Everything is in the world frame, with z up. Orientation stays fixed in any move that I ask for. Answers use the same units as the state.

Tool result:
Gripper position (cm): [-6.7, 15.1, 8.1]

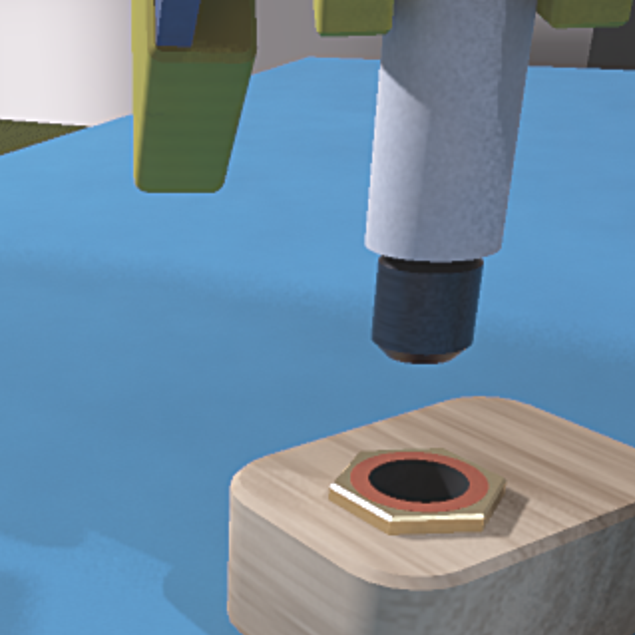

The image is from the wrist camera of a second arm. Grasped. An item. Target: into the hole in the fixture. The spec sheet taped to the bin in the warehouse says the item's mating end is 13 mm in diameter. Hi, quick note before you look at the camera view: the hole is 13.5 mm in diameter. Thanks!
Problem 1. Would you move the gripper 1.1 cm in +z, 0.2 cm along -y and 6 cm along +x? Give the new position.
[-0.7, 14.9, 9.2]
